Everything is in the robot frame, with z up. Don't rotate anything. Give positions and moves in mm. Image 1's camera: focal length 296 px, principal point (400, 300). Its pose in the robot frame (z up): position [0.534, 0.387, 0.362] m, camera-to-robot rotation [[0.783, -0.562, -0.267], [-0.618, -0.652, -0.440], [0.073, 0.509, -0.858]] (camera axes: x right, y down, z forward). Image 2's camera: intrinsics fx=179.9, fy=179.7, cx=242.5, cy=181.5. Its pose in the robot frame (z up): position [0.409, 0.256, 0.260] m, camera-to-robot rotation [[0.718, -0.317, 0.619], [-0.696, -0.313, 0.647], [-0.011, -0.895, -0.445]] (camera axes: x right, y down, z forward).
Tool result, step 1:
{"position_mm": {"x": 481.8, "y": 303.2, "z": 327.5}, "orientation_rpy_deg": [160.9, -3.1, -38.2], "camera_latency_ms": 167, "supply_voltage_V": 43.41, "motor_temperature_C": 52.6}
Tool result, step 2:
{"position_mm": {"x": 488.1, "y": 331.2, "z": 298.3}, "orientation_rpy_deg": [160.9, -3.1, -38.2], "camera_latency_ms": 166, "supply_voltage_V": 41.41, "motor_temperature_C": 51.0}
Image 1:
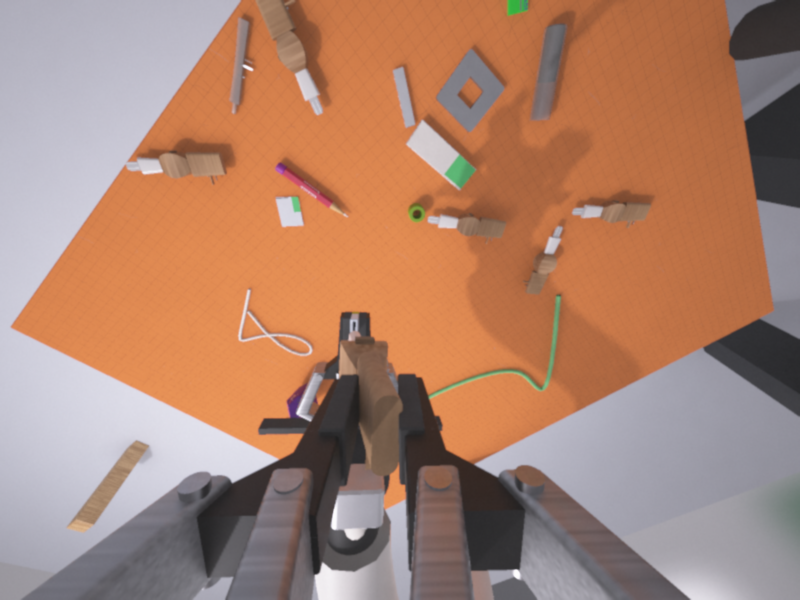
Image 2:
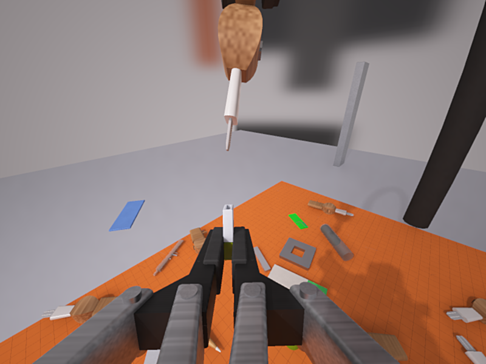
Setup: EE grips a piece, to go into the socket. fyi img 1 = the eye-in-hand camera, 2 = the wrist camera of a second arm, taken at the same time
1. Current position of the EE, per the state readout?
{"x": 488.1, "y": 331.2, "z": 298.3}
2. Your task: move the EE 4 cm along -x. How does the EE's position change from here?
{"x": -40.0, "y": 0.0, "z": 0.0}
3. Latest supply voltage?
41.41 V
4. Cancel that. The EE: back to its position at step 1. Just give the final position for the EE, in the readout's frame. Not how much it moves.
{"x": 481.8, "y": 303.2, "z": 327.5}
